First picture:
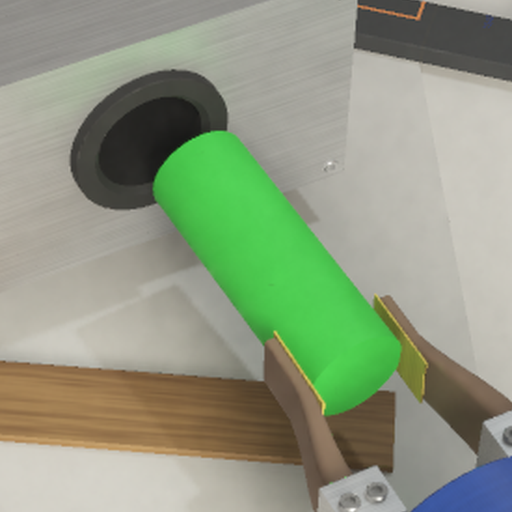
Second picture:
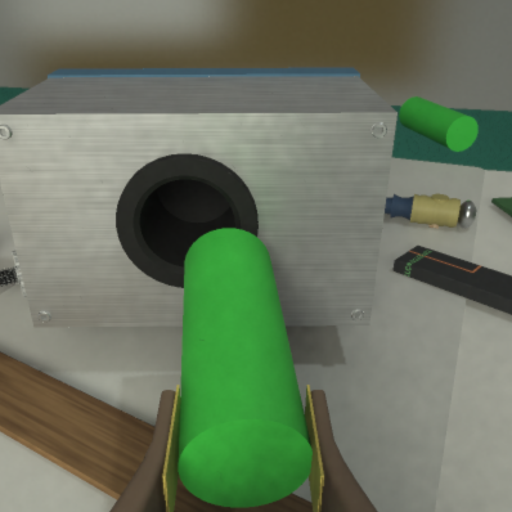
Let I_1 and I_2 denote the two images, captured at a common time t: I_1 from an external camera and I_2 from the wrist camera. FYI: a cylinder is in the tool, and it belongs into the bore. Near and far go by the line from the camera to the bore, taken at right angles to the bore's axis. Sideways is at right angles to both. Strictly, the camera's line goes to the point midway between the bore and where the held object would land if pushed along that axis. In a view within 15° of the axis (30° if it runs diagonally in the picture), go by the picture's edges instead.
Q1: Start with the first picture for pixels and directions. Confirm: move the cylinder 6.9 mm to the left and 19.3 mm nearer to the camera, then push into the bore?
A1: No. Tilt the cylinder's back end 2 degrees to the left and 5 degrees nearer to the camera, pivoting on its tip. Then make that move, and slide it straight in.
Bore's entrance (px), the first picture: (153,146)
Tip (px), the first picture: (198,170)
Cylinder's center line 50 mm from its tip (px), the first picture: (284,284)
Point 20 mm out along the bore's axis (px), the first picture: (183,189)
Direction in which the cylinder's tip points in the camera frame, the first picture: [-0.51, -0.66, 0.56]
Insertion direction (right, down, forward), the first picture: [-0.45, -0.63, 0.63]
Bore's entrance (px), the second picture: (187,227)
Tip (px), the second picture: (227,266)
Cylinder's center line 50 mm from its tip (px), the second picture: (236,358)
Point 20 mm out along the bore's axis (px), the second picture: (181,252)
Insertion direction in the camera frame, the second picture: [0.00, -0.50, 0.87]
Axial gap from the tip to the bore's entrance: 1.7 mm
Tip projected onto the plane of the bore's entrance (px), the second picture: (228,264)
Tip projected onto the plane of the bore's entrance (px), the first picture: (195,166)

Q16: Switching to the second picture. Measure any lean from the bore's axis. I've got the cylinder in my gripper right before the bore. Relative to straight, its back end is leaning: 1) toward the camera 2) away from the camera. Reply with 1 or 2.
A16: 2

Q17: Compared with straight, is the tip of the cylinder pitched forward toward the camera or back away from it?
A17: The tip is pitched forward toward the camera.

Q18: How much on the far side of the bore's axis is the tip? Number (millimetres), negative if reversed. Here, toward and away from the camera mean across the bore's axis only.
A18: 12.5
